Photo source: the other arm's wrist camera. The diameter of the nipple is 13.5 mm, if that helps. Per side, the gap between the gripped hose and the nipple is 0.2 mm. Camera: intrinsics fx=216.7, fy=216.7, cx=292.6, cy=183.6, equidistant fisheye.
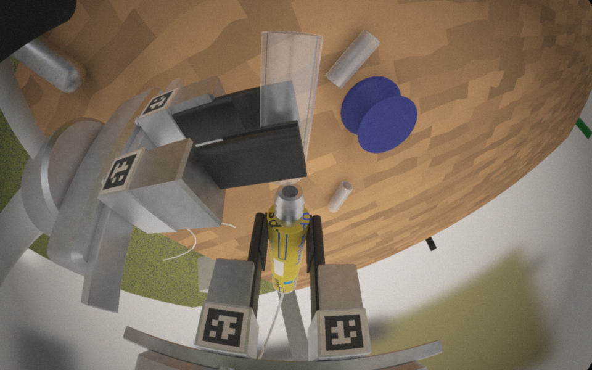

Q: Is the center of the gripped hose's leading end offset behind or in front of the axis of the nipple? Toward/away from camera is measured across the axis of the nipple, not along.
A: behind
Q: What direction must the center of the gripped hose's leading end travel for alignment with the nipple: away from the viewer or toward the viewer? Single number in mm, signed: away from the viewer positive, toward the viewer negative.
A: -1.1
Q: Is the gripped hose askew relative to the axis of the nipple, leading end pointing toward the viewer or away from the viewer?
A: toward
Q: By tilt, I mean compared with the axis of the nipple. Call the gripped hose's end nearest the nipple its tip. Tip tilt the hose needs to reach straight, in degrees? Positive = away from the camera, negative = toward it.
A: +3°
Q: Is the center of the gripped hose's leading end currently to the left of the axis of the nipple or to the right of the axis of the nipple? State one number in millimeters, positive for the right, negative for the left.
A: -3.2
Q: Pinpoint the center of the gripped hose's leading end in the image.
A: x=282, y=170
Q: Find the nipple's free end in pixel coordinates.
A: x=290, y=191
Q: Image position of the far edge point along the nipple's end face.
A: x=290, y=182
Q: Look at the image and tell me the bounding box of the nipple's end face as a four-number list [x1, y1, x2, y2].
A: [277, 182, 302, 201]
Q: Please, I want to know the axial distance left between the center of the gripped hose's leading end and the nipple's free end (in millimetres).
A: 10.1
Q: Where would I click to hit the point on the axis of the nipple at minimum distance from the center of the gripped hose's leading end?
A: x=291, y=173
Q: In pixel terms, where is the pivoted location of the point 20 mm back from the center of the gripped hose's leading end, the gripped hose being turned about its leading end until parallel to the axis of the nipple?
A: x=284, y=124
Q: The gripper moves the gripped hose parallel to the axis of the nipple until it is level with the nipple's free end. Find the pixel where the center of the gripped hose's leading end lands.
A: x=282, y=189
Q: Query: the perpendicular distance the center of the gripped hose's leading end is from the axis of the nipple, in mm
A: 3.4
